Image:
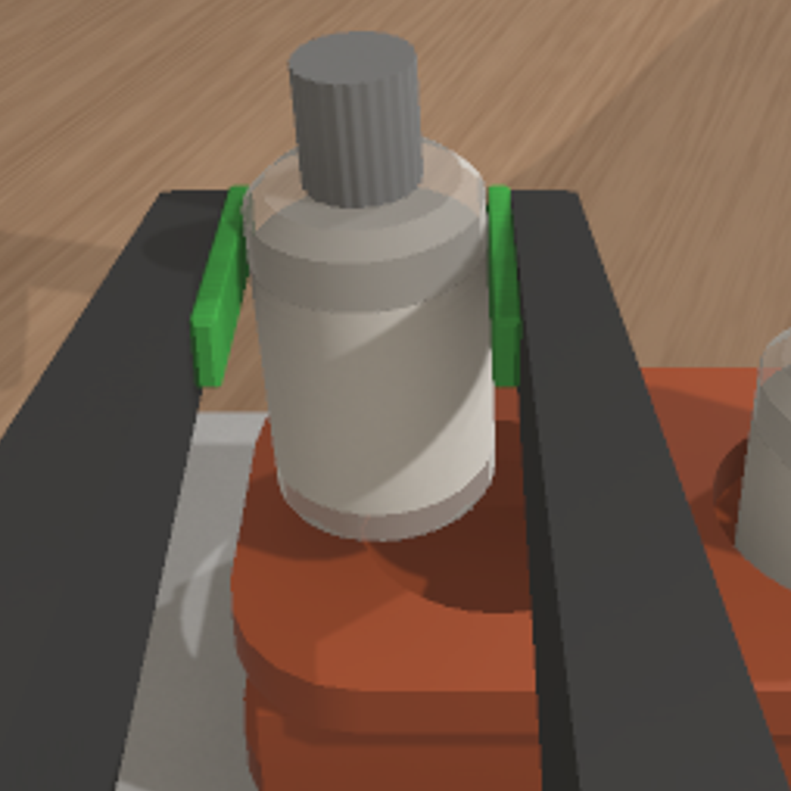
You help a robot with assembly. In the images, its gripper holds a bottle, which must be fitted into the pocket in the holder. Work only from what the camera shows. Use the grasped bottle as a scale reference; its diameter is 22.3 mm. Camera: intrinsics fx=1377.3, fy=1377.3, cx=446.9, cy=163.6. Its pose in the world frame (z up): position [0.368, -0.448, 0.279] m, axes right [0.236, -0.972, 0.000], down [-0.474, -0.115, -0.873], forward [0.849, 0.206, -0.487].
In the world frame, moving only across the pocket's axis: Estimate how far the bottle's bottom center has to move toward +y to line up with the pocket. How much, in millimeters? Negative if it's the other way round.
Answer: -11
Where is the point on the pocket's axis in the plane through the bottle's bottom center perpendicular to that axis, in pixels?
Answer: x=494, y=482
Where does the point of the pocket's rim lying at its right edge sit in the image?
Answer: x=629, y=507
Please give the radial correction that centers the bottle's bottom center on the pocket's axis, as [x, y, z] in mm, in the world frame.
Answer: [1.7, -10.9, 0.0]
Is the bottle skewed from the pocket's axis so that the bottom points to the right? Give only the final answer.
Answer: yes
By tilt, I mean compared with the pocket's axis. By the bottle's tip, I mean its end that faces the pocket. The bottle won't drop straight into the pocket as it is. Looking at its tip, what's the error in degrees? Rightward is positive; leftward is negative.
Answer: +2.5°
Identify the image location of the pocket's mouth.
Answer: x=493, y=508
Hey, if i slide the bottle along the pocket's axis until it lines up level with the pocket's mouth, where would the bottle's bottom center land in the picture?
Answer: x=388, y=502
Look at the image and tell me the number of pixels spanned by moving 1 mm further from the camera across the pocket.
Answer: 6.8
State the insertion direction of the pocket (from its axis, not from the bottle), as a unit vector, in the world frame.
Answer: [0.00, 0.00, -1.00]
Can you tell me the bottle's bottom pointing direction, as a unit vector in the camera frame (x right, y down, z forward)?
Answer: [0.04, 0.87, 0.49]
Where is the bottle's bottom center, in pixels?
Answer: x=387, y=476
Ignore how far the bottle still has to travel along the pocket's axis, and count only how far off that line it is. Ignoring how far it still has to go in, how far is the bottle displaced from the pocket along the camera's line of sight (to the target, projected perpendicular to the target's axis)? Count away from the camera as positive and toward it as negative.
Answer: +1 mm
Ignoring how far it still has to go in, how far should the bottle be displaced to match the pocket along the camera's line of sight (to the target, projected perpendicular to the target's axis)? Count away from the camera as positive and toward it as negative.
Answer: -1 mm
